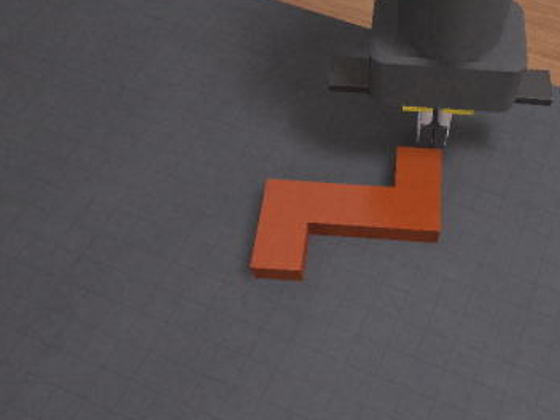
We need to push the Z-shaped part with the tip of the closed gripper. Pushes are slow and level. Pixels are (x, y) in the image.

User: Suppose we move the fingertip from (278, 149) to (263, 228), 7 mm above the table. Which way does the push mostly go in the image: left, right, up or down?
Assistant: down

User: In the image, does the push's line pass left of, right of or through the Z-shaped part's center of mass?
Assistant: Left of it

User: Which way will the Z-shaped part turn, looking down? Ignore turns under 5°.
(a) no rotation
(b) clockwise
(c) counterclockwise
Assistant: c
